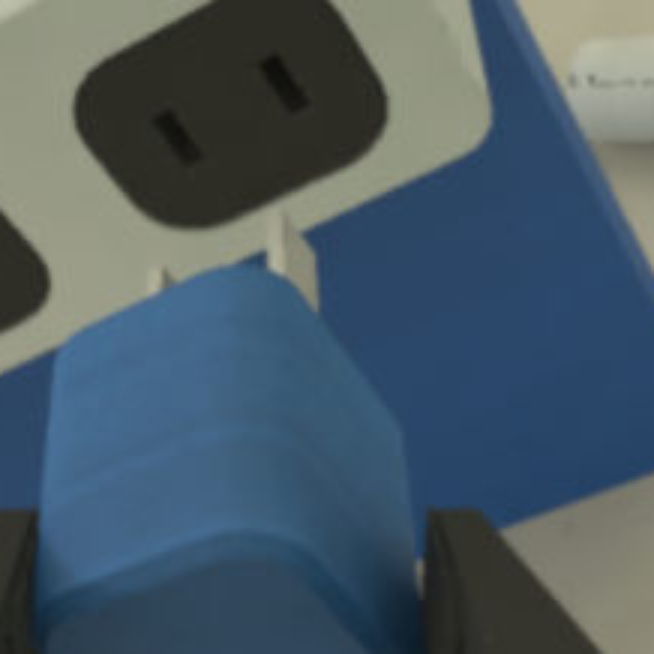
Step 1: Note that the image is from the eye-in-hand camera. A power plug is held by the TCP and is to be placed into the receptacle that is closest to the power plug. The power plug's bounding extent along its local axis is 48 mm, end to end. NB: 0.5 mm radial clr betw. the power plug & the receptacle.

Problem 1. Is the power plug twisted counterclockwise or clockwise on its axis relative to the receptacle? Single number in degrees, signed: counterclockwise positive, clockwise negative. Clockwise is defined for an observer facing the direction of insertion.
0
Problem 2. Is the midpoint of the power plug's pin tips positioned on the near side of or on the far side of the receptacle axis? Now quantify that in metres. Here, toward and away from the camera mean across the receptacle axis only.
0.0004 m to the near side
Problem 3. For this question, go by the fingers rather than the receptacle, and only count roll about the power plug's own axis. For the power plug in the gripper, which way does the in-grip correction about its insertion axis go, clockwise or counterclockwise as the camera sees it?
clockwise
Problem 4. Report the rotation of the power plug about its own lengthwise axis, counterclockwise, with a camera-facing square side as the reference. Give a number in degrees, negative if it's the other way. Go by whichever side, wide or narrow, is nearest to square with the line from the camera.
+30
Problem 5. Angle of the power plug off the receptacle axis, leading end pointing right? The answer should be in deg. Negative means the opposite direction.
0
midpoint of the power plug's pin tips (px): (230, 259)
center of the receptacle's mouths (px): (231, 114)
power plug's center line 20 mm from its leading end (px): (232, 411)
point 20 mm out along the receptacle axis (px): (232, 236)
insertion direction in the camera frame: [-0.01, -0.74, 0.67]
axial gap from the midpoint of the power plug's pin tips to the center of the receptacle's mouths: 0.0239 m
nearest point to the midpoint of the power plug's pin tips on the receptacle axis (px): (233, 263)
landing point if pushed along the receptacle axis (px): (228, 111)
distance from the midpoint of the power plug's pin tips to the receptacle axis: 0.0005 m
